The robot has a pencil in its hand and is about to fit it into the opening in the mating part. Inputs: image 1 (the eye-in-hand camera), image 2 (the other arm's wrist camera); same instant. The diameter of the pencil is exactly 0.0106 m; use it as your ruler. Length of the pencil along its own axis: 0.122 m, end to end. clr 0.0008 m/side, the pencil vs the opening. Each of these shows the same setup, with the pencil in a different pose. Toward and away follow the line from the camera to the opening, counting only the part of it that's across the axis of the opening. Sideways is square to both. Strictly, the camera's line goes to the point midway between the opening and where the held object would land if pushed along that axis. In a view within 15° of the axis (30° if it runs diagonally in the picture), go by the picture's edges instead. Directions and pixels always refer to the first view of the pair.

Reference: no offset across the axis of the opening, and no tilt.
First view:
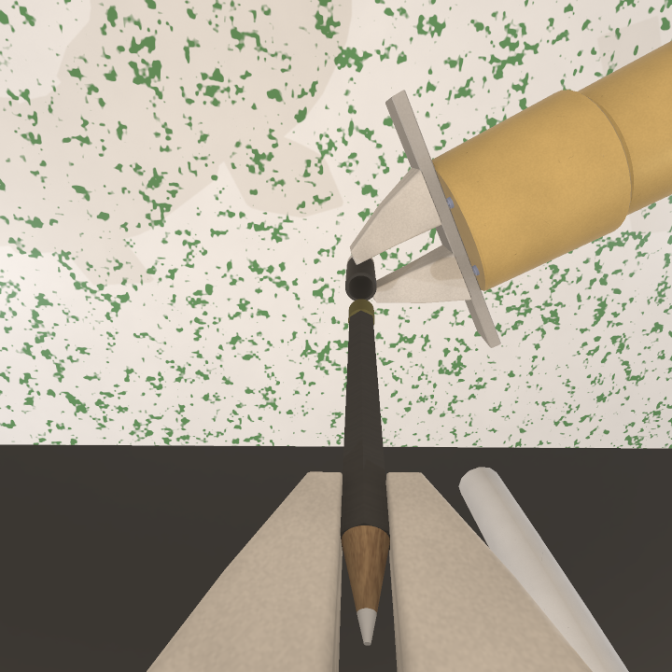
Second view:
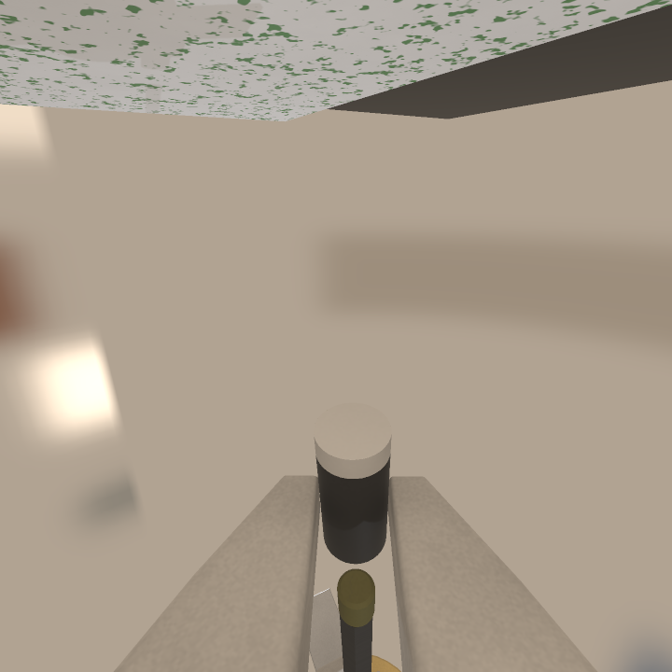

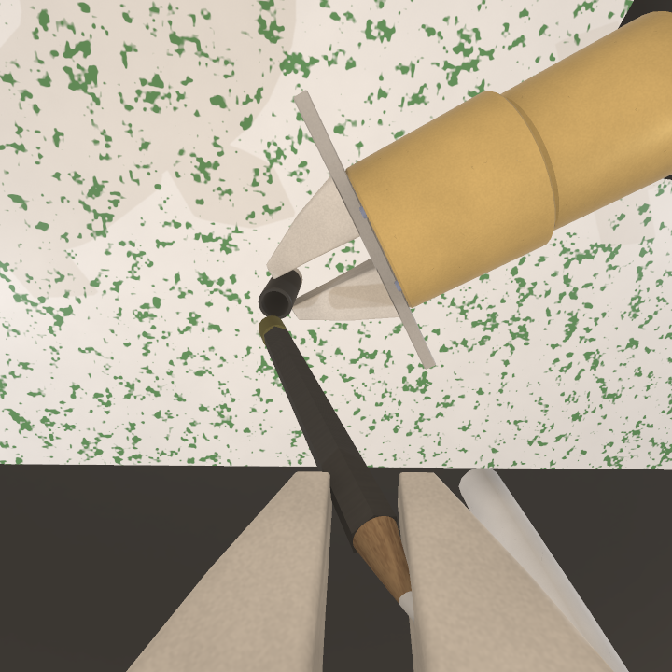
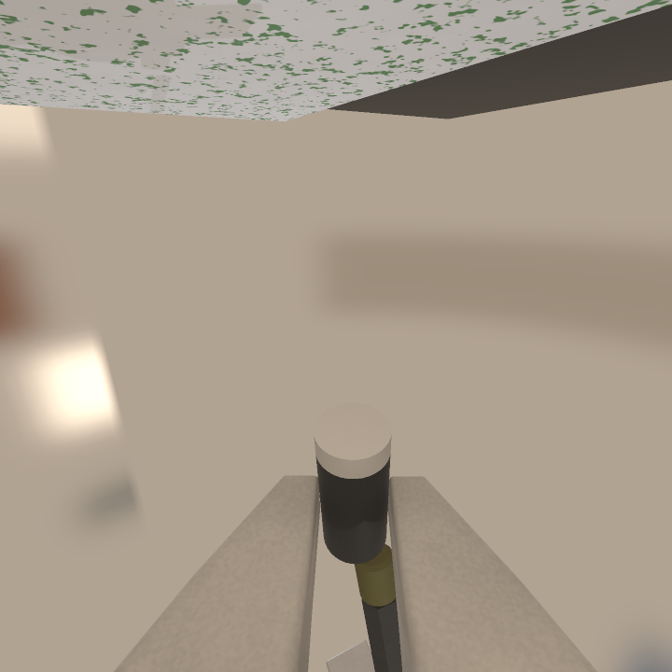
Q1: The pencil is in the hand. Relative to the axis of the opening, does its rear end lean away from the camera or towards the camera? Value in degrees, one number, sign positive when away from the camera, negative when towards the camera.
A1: -13

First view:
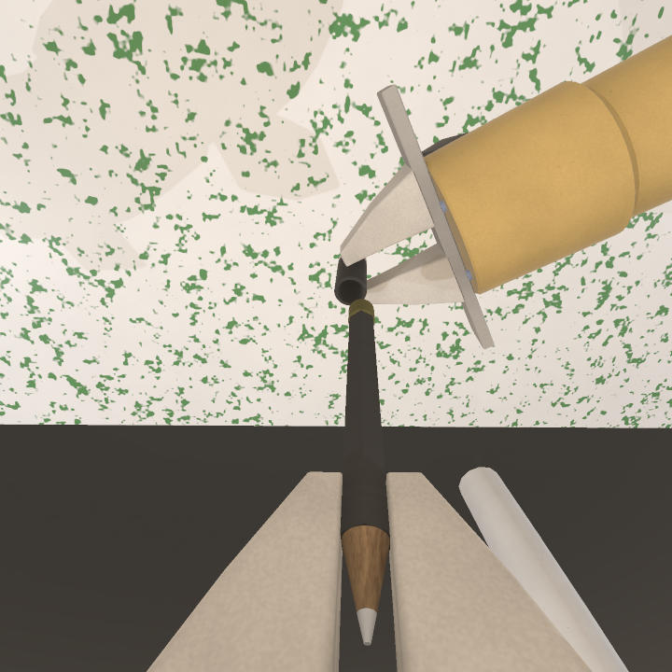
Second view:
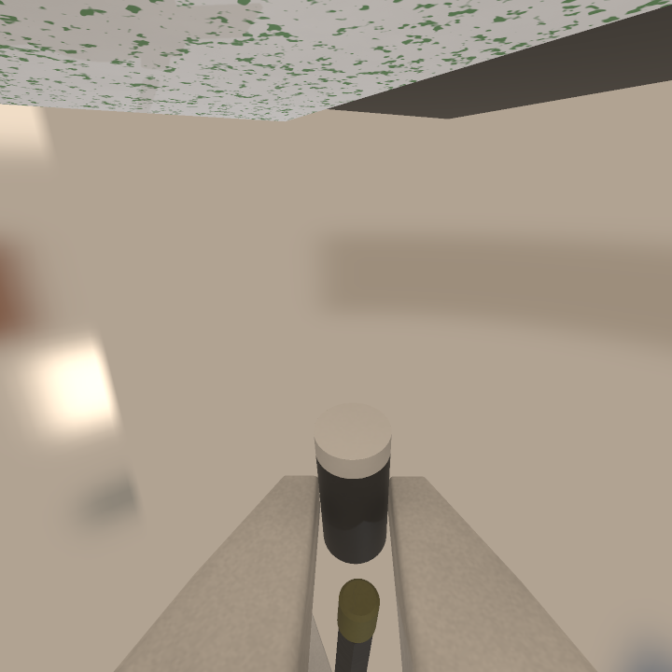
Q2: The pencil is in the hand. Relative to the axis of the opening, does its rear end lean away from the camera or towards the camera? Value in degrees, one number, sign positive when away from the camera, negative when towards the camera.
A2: -5
